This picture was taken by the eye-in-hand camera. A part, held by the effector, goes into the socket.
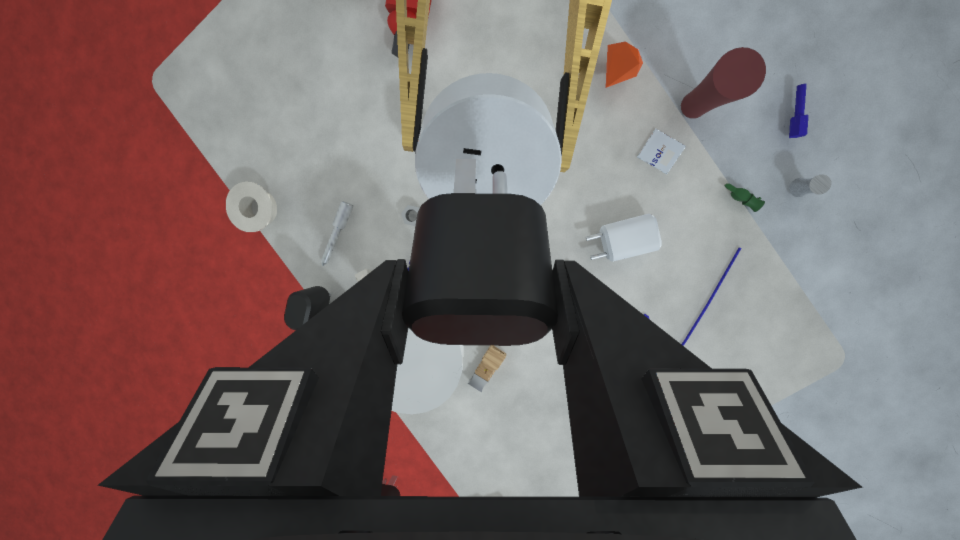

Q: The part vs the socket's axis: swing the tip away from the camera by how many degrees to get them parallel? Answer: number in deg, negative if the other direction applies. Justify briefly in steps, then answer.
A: If it were straight, the part would be seen about 33° from end-on
It's seen about 42° from end-on
Its tail end leans 42 - 33 = 9° further from the camera, so its tip points nearer to the camera
So: 9

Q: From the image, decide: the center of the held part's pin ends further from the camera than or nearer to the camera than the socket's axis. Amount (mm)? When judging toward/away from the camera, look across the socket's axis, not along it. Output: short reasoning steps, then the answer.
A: Tip at (482, 175), socket at (483, 168)
Gap along the axis ≈ 20.5 mm
Pushed straight in, it lands at (482, 144)
Its miss has a component of 23.3 px nearer to the camera
Scale that way ≈ 2.37 px/mm
Offset = 23.3 / 2.37 = 9.8 mm
So: 9.8 mm nearer

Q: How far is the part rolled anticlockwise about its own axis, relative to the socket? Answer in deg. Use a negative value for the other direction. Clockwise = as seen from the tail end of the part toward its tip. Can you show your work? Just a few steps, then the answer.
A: Across its tip, its midline runs from (457, 175) to (506, 175)
Matched to the socket, that would run from (457, 172) to (506, 178)
So it's rolled about 8° anticlockwise
So: 8
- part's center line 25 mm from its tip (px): (481, 234)
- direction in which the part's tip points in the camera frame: [0.01, -0.84, 0.54]
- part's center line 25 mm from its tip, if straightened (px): (482, 224)
